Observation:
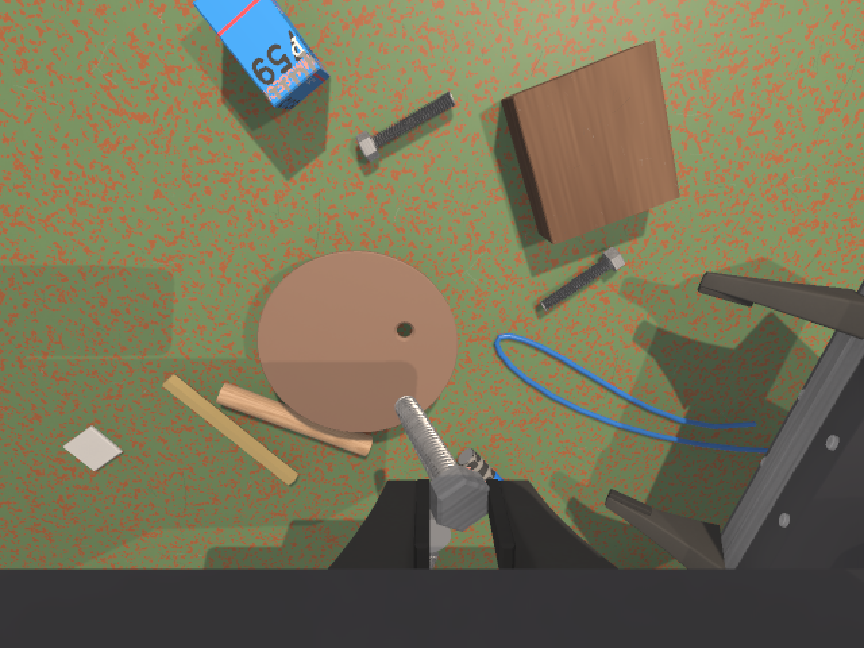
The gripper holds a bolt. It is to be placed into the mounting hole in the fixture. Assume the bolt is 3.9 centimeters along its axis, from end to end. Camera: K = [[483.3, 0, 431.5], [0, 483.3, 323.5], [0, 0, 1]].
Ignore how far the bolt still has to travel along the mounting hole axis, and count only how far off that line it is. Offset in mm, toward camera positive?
14.2 mm

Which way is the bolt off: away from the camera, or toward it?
toward

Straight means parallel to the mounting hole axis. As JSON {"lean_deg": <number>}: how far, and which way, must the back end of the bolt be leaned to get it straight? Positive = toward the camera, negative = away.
{"lean_deg": -4.3}

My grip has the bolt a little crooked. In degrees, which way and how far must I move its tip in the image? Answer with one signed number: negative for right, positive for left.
-13.5°
